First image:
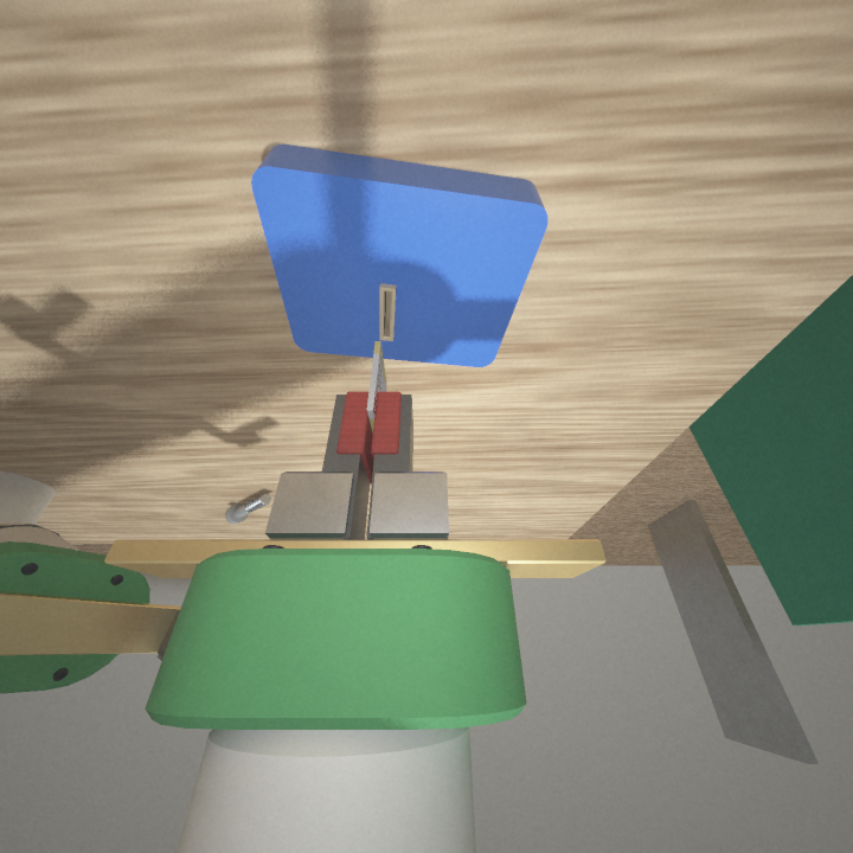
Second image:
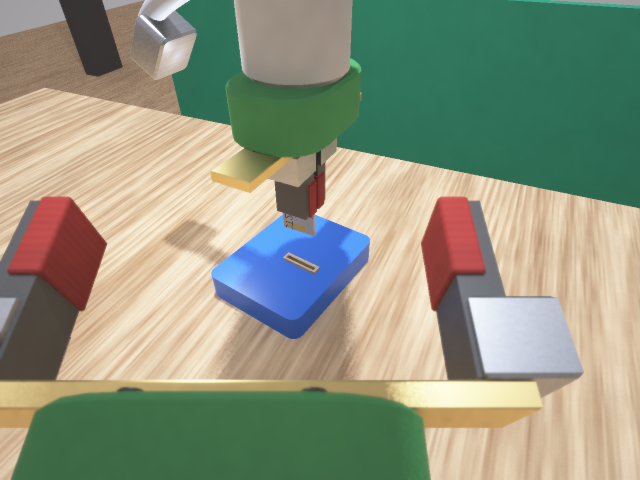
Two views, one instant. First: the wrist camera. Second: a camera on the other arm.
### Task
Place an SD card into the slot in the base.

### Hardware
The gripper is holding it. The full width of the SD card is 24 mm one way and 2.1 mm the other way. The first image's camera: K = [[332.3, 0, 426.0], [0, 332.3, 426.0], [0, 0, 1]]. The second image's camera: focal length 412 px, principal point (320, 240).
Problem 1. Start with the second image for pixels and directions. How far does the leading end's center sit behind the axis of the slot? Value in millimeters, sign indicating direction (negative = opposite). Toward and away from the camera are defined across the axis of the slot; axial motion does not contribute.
0
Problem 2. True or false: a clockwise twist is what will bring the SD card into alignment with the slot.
True
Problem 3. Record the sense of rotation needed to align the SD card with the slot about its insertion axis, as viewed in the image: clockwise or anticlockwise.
clockwise
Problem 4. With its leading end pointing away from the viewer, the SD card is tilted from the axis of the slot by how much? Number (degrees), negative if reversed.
0
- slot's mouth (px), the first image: (387, 316)
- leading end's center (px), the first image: (381, 363)
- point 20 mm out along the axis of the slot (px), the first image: (383, 347)
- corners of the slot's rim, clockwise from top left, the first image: (384, 291), (390, 292), (389, 337), (383, 337)
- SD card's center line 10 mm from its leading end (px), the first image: (379, 382)
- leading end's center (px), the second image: (299, 230)
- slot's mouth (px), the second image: (301, 262)
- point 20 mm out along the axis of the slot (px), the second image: (299, 241)
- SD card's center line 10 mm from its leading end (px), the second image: (298, 219)
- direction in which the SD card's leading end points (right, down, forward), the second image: [0.00, 0.77, 0.64]
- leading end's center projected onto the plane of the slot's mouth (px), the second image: (301, 262)
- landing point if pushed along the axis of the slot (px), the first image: (387, 316)
